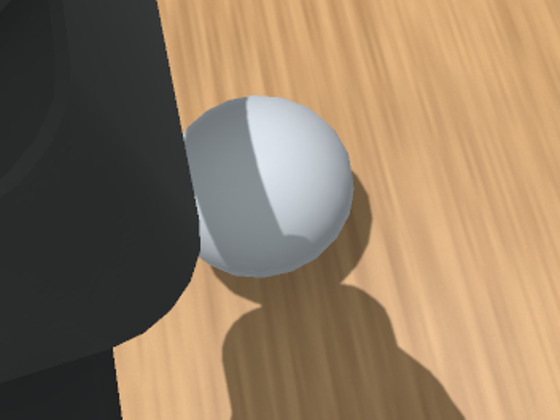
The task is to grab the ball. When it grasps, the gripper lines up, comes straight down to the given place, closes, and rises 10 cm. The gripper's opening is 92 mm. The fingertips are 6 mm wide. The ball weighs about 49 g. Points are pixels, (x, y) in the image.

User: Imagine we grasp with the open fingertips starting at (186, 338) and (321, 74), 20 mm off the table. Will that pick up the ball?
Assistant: Yes
